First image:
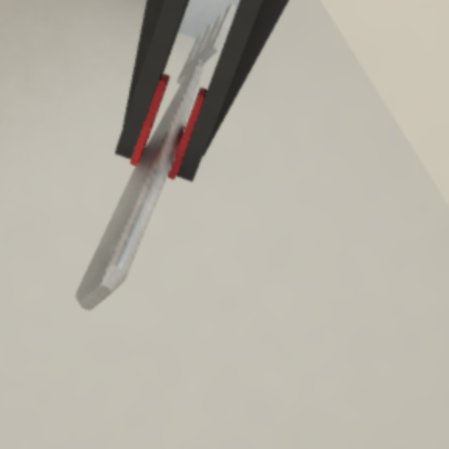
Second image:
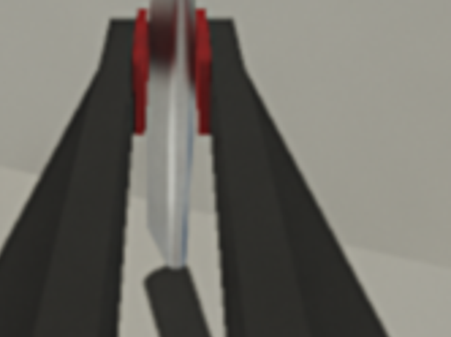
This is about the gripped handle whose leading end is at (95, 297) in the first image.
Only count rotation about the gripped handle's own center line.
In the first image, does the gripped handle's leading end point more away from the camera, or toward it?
toward
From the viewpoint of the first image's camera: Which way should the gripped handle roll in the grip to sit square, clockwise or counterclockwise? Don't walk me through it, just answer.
counterclockwise
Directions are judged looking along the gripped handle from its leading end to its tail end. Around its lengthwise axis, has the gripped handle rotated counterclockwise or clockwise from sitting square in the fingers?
clockwise
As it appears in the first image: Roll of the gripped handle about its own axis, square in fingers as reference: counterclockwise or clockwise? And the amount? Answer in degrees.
24 degrees clockwise
